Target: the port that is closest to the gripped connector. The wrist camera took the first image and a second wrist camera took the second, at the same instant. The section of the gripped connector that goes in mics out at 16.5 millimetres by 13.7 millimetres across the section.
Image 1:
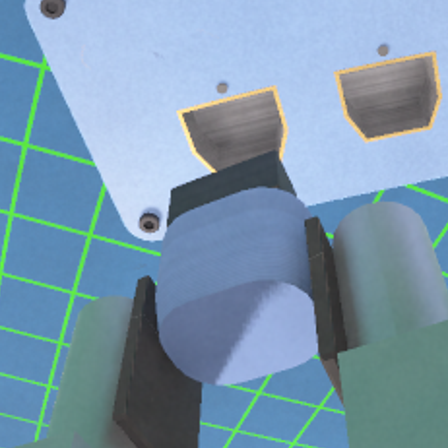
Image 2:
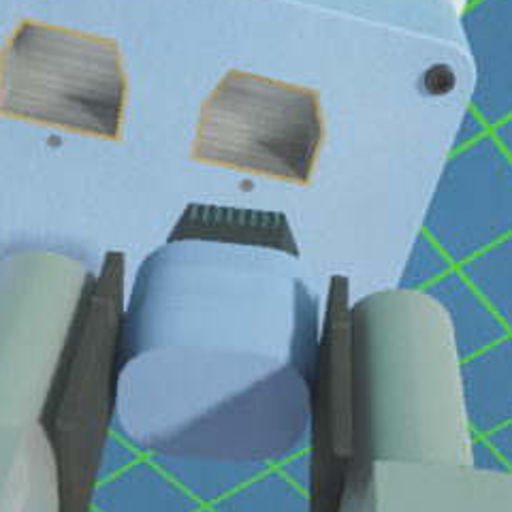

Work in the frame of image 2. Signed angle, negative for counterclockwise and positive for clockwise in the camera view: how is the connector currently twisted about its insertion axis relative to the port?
-7.6°

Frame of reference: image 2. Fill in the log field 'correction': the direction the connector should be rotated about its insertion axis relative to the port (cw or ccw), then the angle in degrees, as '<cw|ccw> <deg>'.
cw 7.6

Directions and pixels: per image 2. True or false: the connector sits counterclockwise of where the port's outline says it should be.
True.

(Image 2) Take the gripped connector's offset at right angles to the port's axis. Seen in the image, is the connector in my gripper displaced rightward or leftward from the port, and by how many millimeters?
Leftward, 2.1 mm

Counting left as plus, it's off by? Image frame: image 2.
2.1 mm

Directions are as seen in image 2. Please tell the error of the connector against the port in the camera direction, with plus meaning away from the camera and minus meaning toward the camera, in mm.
+3.3 mm
